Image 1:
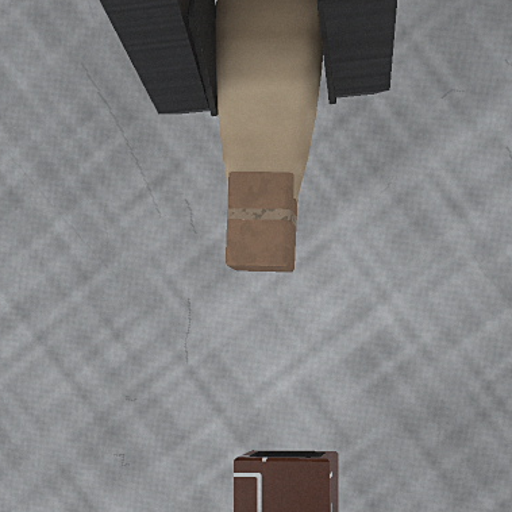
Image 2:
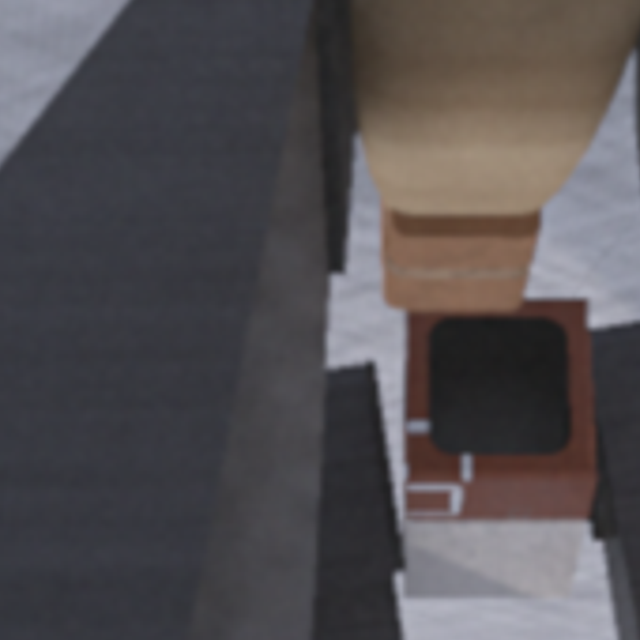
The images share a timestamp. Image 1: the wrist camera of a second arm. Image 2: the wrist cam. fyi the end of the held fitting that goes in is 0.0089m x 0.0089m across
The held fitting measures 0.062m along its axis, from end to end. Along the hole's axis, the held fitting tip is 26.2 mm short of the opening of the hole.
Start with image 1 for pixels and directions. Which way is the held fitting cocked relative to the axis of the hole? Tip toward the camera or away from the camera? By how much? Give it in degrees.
0°

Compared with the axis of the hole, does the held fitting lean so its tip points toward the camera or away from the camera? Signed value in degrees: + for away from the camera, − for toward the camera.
0

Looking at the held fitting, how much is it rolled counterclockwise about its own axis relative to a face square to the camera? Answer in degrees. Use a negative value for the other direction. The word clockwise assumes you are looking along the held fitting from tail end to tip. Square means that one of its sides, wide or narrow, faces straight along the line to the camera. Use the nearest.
-9

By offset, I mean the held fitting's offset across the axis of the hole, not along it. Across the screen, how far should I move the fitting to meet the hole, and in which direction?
4 mm to the right

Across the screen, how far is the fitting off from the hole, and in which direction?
4 mm to the left

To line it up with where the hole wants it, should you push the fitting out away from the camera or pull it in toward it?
Pull in

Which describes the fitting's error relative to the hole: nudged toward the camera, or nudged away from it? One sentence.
It's nudged away from the camera.

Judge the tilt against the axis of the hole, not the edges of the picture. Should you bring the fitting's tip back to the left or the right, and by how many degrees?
The right, 3°

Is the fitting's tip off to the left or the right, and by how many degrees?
The left, 3°
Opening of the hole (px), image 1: (287, 454)
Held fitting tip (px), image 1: (260, 268)
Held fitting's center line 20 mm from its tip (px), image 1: (266, 122)
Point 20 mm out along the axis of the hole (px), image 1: (287, 312)
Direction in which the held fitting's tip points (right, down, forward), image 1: [-0.04, 0.99, 0.10]
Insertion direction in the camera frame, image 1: [0.00, 1.00, 0.09]
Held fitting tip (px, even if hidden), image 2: (451, 245)
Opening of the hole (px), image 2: (499, 385)
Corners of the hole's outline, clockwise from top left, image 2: (426, 316), (568, 316), (573, 455), (428, 455)
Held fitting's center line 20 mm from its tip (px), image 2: (474, 114)
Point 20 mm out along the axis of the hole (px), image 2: (510, 284)
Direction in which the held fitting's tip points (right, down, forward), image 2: [-0.03, 0.53, 0.85]
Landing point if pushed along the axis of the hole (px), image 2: (443, 381)
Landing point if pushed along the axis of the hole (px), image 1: (260, 453)
